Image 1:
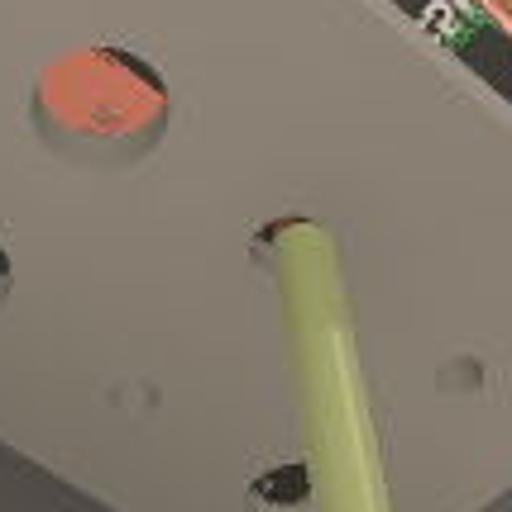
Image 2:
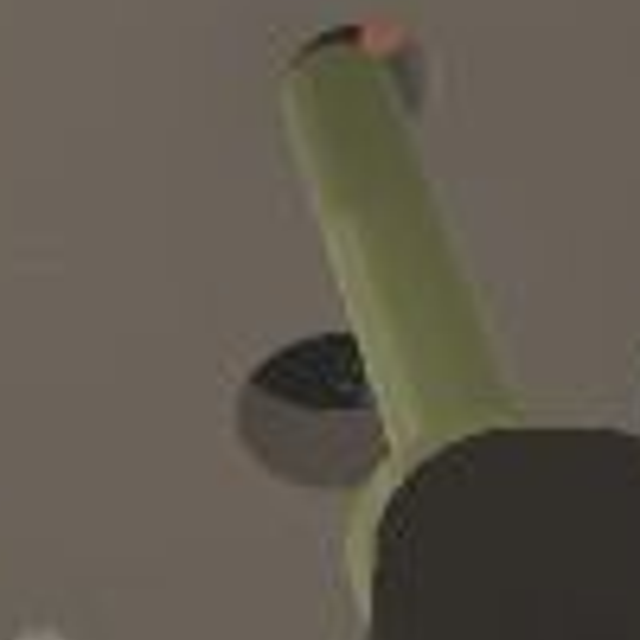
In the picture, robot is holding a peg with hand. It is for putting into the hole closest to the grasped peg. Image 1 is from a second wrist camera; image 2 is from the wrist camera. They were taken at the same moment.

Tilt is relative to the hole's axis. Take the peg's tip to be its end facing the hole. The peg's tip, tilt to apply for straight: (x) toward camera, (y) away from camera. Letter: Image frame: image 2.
x
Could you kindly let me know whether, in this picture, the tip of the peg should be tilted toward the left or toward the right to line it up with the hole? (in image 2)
The tip should be tilted toward the right.
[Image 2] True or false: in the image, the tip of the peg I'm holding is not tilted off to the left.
False
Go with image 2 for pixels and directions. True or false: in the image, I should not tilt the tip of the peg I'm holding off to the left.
True
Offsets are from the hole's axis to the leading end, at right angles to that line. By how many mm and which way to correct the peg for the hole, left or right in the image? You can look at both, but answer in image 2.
1.4 mm right
